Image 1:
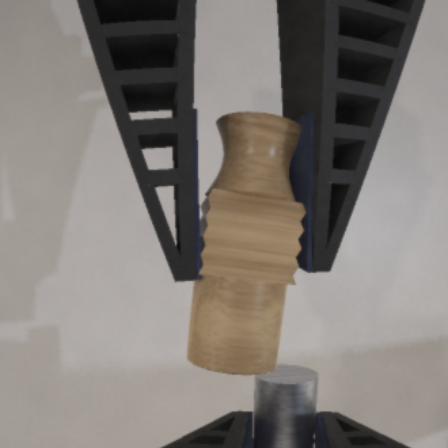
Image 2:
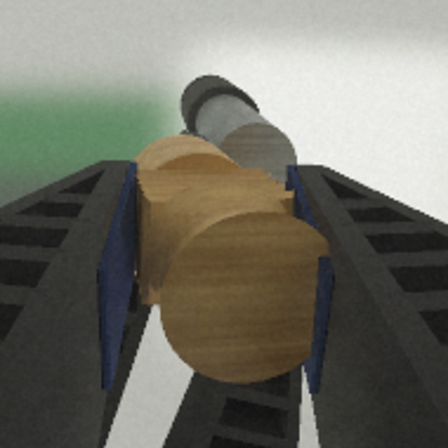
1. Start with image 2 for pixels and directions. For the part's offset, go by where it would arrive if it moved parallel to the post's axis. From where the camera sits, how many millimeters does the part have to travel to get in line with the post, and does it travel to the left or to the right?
15.1 mm, to the right
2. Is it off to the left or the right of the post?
left
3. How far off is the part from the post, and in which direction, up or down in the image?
3.7 mm down
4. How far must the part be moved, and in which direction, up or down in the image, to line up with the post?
3.7 mm up
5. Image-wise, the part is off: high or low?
Low
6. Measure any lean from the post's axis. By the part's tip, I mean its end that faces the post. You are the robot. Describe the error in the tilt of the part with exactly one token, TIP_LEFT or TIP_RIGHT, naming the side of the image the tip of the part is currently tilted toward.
TIP_LEFT
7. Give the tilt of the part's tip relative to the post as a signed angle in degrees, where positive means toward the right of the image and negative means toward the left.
-7°
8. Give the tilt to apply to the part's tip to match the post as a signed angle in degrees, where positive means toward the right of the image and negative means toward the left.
+7°
